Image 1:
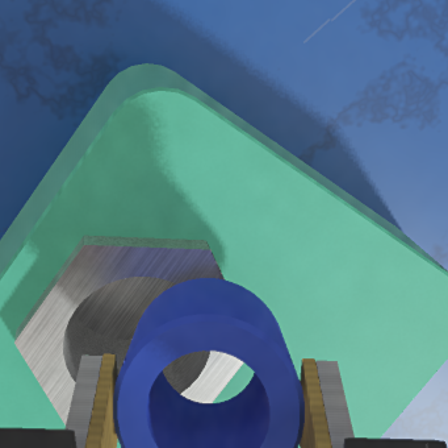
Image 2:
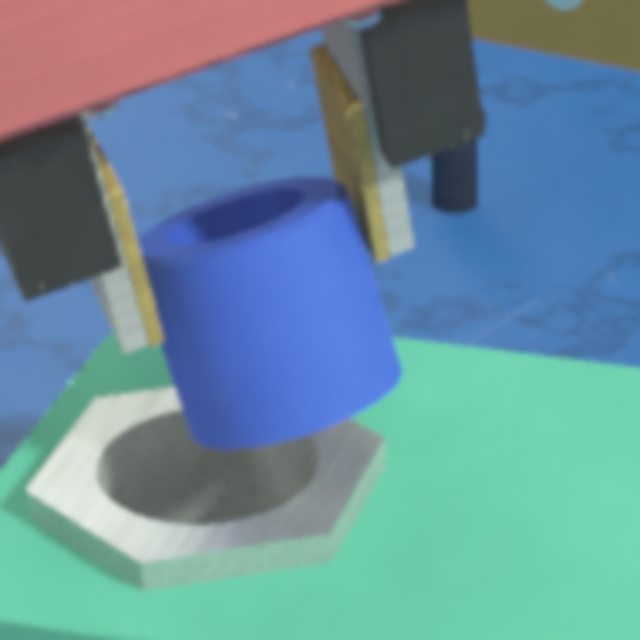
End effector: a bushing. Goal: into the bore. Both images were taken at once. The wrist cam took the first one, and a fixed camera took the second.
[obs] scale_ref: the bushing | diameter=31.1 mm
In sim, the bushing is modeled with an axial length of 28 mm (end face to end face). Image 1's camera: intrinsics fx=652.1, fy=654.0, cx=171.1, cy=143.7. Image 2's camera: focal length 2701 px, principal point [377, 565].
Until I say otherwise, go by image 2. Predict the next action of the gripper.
Swing the bushing's rear end 13.7 degrees right and 12.4 degrees closer to the camera, pivoting on its leading end. Move the bushing 13.0 mm left and 4.2 mm closer to the camera. Then slide it straight in.
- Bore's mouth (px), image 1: [138, 344]
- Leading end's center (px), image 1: [208, 354]
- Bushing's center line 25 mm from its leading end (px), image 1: [208, 405]
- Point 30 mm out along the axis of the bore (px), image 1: [152, 446]
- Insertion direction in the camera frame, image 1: [-0.13, -0.27, 0.95]
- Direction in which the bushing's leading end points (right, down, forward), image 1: [0.06, -0.01, 1.00]
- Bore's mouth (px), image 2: [207, 463]
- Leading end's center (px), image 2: [296, 400]
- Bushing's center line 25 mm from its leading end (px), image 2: [242, 235]
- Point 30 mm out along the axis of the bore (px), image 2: [192, 273]
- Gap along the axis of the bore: 6.7 mm
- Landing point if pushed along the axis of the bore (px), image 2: [298, 441]
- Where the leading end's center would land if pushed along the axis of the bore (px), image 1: [202, 336]
